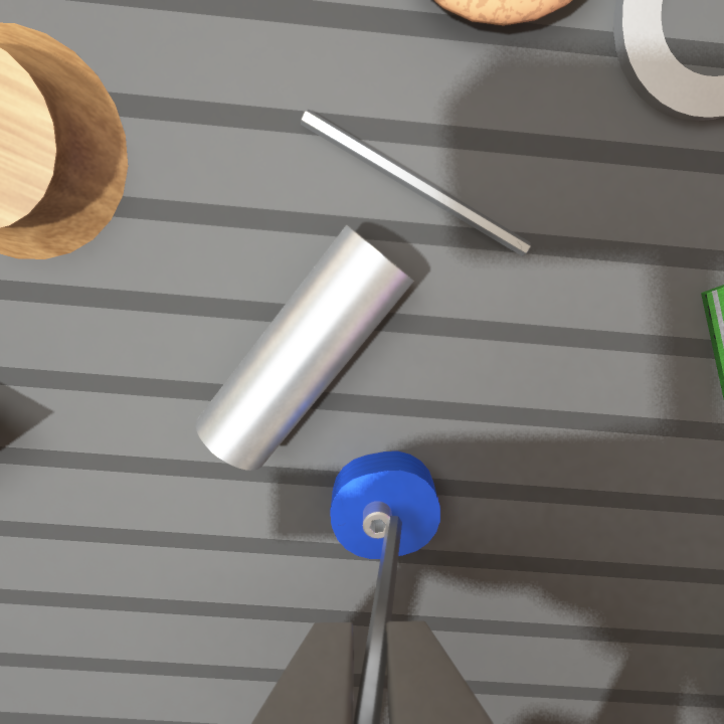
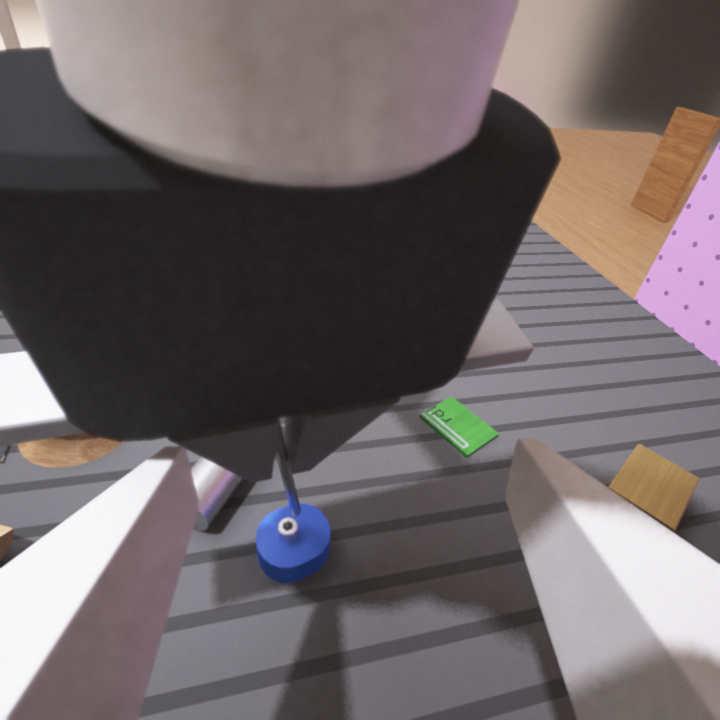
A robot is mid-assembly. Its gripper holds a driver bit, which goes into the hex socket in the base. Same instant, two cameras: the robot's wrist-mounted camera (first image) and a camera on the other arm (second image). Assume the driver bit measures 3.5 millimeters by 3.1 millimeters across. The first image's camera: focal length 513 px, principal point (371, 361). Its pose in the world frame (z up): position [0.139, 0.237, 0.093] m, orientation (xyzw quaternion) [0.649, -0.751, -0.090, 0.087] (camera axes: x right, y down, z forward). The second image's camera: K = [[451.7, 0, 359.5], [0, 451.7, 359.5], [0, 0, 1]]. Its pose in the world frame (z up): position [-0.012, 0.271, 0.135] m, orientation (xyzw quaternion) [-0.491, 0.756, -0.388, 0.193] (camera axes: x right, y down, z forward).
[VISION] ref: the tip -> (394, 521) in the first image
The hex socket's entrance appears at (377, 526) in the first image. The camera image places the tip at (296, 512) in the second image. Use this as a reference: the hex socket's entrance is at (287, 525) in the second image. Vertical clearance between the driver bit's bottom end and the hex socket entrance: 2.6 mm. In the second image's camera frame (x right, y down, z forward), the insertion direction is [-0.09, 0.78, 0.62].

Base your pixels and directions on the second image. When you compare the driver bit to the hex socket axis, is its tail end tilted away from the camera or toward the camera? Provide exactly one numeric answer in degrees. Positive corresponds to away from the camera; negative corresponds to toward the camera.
-3
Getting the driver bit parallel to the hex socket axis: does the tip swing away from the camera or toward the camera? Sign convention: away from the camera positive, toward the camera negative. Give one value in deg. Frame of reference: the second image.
-3
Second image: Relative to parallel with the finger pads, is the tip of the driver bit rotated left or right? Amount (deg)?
right, 8 deg
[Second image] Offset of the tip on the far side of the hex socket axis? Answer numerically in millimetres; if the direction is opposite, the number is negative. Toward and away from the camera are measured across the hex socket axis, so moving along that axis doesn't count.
+3.5
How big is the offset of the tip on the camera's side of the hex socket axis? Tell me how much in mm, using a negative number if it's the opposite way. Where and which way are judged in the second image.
-3.5
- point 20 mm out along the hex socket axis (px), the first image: (380, 583)
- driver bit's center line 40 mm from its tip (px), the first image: (373, 670)
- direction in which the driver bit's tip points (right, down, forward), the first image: [0.12, -0.27, 0.96]
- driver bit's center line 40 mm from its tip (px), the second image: (279, 444)
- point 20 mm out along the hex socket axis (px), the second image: (287, 492)
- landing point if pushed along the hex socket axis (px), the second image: (296, 516)
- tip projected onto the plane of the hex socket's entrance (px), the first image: (393, 515)
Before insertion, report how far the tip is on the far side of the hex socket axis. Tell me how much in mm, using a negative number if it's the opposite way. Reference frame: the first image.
-2.6
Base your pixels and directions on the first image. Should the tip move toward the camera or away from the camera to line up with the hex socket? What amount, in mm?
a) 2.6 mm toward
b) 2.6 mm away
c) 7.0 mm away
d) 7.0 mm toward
b
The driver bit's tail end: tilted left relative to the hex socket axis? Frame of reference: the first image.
yes
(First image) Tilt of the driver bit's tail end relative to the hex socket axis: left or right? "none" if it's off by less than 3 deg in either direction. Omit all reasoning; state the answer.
left
